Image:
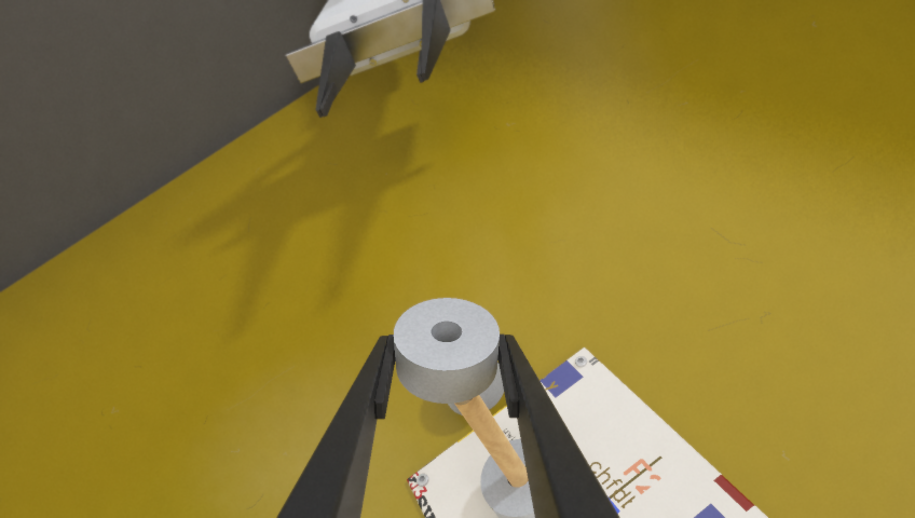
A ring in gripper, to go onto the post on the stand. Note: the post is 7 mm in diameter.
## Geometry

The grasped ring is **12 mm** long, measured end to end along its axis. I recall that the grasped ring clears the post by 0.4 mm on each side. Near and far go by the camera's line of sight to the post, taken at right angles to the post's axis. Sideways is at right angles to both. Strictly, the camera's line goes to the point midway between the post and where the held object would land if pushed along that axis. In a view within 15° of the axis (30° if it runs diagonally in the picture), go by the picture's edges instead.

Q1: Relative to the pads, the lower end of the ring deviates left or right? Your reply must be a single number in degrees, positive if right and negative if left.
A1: 0
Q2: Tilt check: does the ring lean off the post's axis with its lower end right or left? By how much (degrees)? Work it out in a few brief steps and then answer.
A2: Lower end at [446, 364]
10 mm back along its center line: [446, 336]
If it were straight, that would be at [431, 341]
The difference has a component of 15.6 px right
At about 4.02 px/mm, that's 15.6 / 4.02 = 3.9 mm
Its rear end leans asin(3.9 / 10) = 23° that way, so its lower end points left
=> Left, 23°
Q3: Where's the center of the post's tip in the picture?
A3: [463, 393]
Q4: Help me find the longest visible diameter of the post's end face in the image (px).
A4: 26 px
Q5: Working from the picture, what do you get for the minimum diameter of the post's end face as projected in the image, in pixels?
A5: 20 px
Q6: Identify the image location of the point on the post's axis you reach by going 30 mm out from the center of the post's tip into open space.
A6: [417, 325]
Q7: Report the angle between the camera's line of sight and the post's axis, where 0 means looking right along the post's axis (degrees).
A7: 41°
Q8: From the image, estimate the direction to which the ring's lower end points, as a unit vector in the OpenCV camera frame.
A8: [0.00, 0.82, 0.57]
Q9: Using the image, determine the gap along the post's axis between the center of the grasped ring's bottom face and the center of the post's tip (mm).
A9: 13.5 mm
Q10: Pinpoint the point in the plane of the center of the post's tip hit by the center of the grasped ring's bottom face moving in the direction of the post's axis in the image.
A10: [465, 393]
